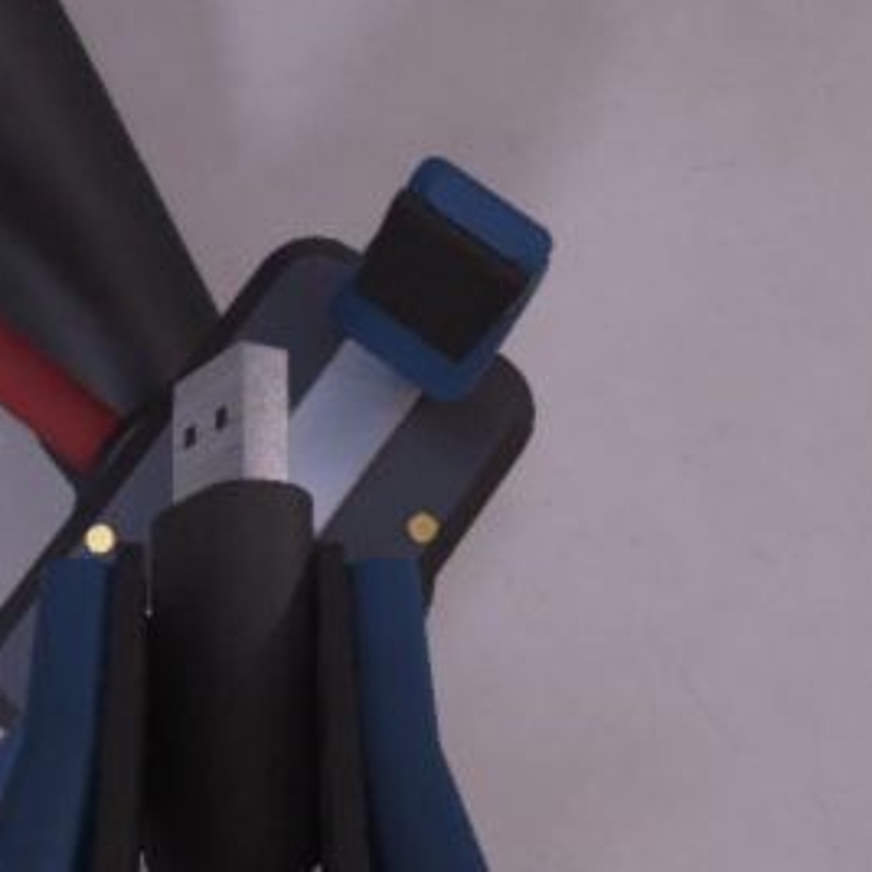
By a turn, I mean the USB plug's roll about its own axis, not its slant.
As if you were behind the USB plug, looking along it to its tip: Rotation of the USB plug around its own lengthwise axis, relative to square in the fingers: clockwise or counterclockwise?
Clockwise
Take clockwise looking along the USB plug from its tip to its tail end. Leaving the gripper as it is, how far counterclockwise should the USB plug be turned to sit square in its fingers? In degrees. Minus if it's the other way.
-29
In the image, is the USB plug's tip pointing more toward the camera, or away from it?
Away
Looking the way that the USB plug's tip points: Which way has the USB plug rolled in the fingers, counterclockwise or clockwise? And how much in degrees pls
29° clockwise
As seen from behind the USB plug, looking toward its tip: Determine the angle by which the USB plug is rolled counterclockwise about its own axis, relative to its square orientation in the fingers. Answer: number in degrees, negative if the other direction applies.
-29
